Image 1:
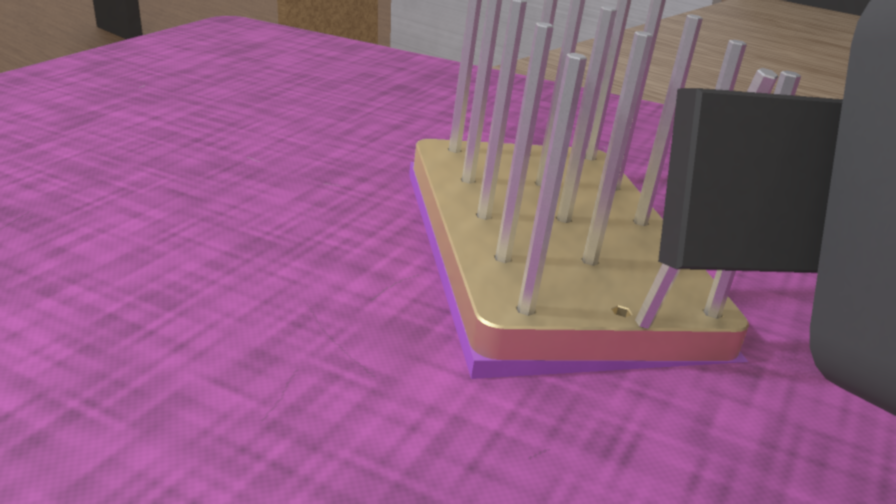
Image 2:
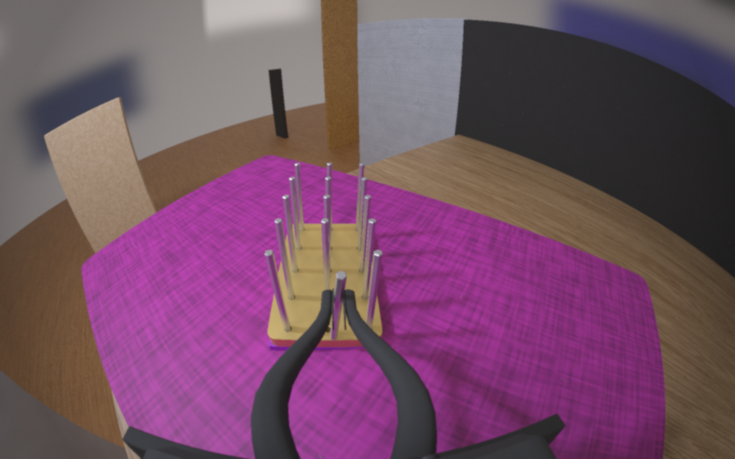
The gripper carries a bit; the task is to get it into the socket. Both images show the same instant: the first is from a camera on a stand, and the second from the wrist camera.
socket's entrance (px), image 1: (621, 311)
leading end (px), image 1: (643, 323)
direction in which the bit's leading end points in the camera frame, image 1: [-0.22, 0.76, 0.61]
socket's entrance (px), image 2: (327, 329)
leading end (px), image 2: (333, 337)
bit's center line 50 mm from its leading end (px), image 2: (337, 305)
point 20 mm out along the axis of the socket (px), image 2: (326, 313)
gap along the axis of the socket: 1 mm
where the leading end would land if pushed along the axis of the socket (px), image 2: (333, 337)
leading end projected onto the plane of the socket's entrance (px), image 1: (642, 324)
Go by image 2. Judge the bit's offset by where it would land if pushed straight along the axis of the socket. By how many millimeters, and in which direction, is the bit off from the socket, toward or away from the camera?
7 mm toward the camera
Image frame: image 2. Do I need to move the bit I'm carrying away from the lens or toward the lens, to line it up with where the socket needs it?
I need to move it away from the lens.
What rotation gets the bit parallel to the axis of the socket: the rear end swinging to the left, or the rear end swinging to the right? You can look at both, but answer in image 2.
left
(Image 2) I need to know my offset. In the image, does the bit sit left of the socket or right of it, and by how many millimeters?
Right of it, 4 mm
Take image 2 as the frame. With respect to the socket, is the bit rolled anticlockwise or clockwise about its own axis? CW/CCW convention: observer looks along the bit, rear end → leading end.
anticlockwise
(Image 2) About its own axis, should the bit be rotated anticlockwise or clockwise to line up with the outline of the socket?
clockwise
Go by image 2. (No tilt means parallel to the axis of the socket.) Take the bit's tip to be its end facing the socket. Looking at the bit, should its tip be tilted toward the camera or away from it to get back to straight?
toward
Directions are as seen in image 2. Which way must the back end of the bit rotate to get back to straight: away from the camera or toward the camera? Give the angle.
Away from the camera, 10°
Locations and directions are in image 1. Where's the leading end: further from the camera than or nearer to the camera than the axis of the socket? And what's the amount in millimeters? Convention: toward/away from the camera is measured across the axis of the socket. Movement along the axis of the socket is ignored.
nearer, 4 mm
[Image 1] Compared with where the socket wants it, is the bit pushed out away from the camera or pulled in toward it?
Pulled in
